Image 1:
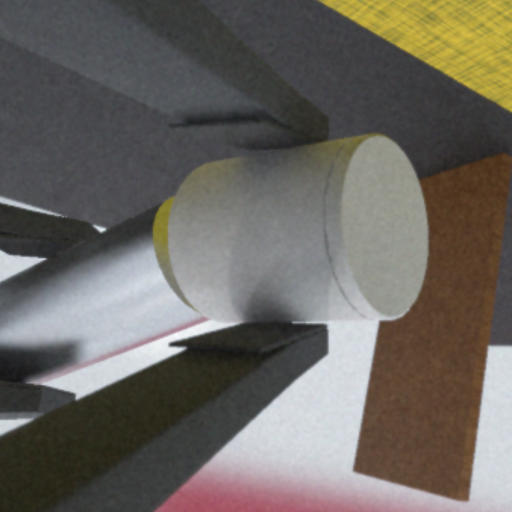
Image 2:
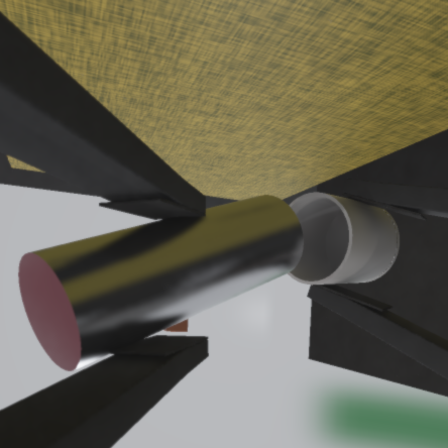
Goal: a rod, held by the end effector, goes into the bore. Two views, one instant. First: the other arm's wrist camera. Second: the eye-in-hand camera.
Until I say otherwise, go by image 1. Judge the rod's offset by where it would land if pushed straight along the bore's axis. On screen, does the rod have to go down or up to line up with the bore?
Up
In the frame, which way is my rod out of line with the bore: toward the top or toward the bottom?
bottom
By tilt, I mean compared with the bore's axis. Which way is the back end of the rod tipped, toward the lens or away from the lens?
Toward the lens
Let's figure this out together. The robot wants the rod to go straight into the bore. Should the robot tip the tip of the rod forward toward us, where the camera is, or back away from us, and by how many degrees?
Forward toward us, 4.8 degrees.
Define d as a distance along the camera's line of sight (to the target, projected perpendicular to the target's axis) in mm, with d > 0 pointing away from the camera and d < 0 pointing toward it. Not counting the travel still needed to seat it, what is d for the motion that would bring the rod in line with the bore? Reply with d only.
-7.7
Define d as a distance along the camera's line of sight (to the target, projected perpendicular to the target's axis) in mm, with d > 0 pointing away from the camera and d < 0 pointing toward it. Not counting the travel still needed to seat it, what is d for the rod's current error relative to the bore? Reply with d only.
7.7
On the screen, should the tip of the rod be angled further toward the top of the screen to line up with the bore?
No
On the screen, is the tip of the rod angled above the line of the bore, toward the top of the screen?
Yes
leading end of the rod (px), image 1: [202, 254]
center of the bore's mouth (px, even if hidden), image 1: [229, 241]
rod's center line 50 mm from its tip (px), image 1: [65, 314]
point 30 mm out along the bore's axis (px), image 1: [135, 251]
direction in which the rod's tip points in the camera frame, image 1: [0.85, -0.34, -0.40]
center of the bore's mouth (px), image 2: [311, 238]
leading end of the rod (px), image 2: [269, 236]
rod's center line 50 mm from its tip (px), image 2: [166, 272]
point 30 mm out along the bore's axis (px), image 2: [261, 234]
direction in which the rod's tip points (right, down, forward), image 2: [0.69, -0.30, 0.66]
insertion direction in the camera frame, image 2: [0.70, -0.03, 0.72]
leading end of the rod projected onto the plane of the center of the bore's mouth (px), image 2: [294, 238]
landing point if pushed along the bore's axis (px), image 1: [252, 250]
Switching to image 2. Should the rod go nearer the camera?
Yes
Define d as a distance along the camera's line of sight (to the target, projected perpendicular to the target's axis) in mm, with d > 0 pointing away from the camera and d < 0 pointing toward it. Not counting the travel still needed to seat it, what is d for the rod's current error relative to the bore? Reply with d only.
8.1
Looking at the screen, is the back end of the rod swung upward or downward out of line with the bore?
downward
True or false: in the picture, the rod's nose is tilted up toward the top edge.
True
